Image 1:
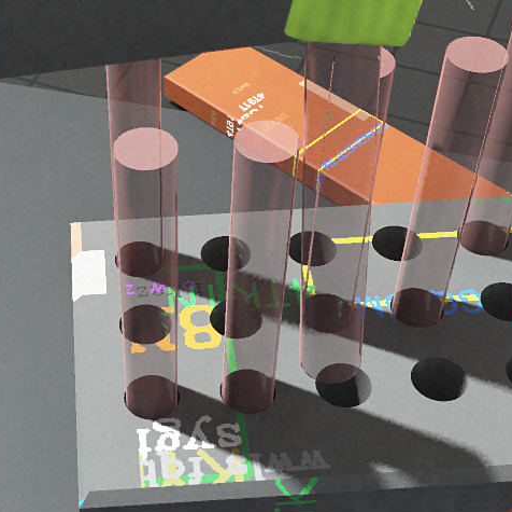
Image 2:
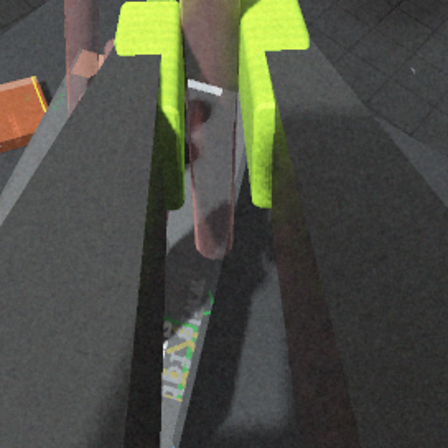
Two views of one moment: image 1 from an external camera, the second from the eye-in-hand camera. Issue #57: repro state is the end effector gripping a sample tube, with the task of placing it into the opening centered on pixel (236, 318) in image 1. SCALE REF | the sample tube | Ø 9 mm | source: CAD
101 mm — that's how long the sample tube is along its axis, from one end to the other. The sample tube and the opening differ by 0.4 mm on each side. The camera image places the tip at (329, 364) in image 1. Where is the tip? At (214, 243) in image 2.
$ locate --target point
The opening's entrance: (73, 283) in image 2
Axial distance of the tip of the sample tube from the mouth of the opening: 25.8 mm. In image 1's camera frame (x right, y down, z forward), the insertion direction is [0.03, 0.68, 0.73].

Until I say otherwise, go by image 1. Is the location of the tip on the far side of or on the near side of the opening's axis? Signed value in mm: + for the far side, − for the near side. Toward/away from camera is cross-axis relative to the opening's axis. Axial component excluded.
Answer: -29.4
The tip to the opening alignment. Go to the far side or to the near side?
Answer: Far side
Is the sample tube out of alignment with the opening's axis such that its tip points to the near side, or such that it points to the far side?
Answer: Near side
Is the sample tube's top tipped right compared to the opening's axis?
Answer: No
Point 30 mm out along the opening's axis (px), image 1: (243, 197)
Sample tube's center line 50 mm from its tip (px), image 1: (342, 55)
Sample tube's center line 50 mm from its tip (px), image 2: (211, 114)
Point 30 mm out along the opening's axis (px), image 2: (71, 228)
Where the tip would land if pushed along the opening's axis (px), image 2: (199, 287)
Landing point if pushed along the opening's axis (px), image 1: (314, 463)
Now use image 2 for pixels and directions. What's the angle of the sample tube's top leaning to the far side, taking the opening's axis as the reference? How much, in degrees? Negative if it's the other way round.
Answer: -0.9
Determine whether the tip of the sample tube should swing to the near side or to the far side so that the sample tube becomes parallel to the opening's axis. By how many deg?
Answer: Near side, 0.9°
